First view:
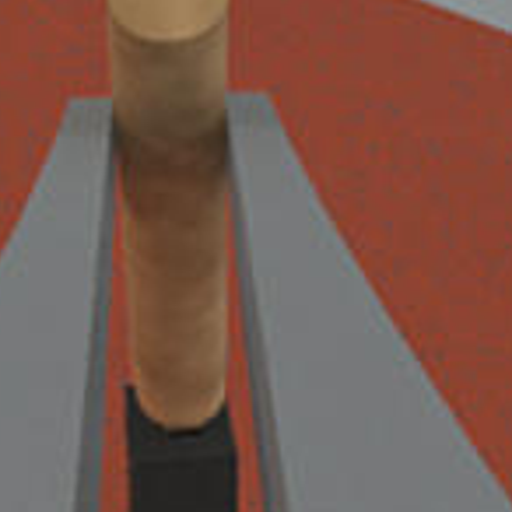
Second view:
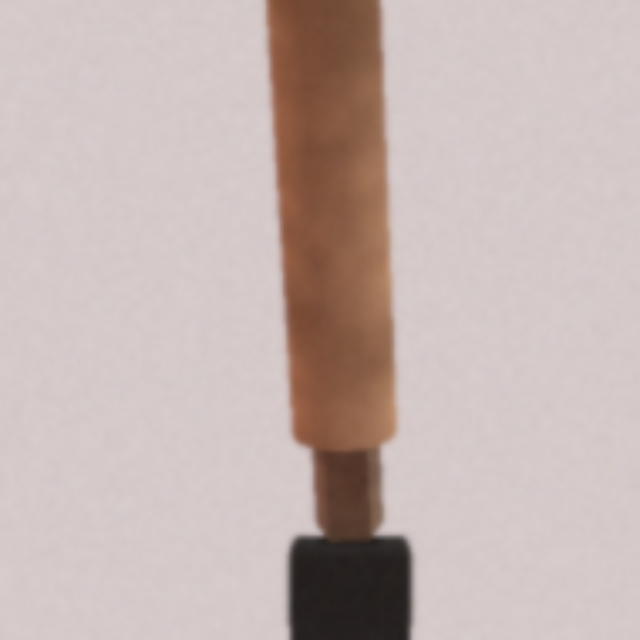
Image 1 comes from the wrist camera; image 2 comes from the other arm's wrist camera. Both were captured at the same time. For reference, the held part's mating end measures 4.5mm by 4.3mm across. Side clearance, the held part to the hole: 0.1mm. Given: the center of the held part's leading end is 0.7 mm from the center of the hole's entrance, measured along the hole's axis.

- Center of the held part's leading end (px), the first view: (179, 408)
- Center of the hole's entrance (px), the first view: (179, 415)
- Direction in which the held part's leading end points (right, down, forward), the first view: [0.03, 0.53, 0.85]
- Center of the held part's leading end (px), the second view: (350, 529)
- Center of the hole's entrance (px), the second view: (350, 541)
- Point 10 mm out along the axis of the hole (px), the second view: (350, 388)
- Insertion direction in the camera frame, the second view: [0.00, 0.98, 0.21]
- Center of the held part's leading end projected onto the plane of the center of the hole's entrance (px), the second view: (350, 540)
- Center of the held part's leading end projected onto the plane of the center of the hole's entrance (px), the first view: (179, 415)

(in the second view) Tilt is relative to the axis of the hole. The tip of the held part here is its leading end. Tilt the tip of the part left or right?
Left

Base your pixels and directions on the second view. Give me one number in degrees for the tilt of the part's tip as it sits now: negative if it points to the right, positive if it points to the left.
-2.6°

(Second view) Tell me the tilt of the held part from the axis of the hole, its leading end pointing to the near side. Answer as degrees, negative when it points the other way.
-17.8

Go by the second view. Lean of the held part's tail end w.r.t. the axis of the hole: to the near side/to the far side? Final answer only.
Near side

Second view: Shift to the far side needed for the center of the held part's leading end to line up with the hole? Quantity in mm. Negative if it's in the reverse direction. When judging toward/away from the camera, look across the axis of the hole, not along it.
0
